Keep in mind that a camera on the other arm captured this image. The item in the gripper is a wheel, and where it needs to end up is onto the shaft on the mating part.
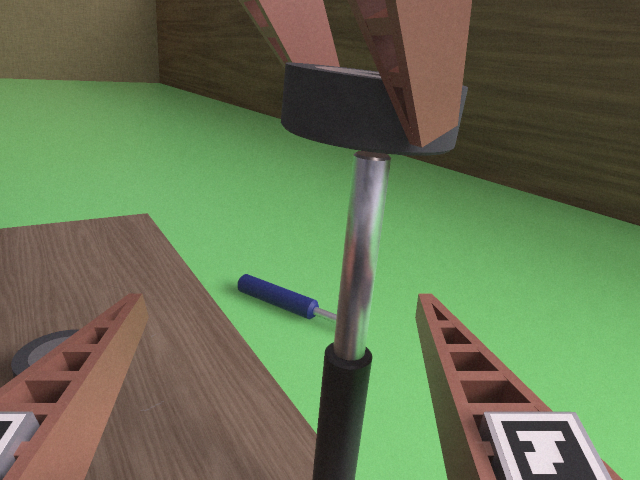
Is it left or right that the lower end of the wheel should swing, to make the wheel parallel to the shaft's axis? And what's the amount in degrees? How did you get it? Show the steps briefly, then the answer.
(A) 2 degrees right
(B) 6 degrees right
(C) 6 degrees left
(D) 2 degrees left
Lower end at [366, 135]
10 mm back along its center line: [373, 89]
If it were straight, that would be at [371, 89]
The difference has a component of 1.7 px right
At about 4.54 px/mm, that's 1.7 / 4.54 = 0.4 mm
Its back end leans asin(0.4 / 10) = 2° that way, so its lower end points left
So: A
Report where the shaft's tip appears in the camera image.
[372, 154]
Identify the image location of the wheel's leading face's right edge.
[453, 147]
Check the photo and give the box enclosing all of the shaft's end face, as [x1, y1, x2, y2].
[356, 150, 389, 157]
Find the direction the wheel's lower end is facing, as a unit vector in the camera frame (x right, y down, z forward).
[-0.12, 0.92, 0.38]
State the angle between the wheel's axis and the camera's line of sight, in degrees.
81 degrees
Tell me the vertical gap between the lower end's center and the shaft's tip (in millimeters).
4.3 mm
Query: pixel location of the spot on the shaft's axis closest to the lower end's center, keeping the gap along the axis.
[374, 135]
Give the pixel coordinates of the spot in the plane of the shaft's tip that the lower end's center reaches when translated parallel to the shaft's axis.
[364, 154]
